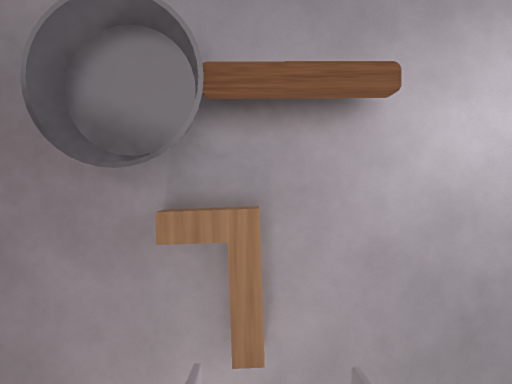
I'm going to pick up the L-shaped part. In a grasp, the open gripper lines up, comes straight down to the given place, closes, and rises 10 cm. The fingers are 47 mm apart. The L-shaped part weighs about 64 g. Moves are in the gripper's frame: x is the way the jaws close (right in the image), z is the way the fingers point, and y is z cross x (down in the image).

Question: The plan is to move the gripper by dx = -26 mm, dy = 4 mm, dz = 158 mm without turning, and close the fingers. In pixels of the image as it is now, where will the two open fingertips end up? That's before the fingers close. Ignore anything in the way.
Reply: (194, 269) and (258, 271)

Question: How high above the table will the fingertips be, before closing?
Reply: 17 mm

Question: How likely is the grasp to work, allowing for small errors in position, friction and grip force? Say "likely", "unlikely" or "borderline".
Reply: unlikely

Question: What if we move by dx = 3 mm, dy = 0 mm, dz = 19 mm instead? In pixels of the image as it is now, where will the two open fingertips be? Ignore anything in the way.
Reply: (215, 350) and (344, 353)

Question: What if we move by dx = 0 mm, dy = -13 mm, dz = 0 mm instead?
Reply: (202, 337) and (352, 340)

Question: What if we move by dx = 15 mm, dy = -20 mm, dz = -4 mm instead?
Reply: (252, 319) and (407, 323)

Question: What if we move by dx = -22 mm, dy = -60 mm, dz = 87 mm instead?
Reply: (184, 183) and (270, 186)
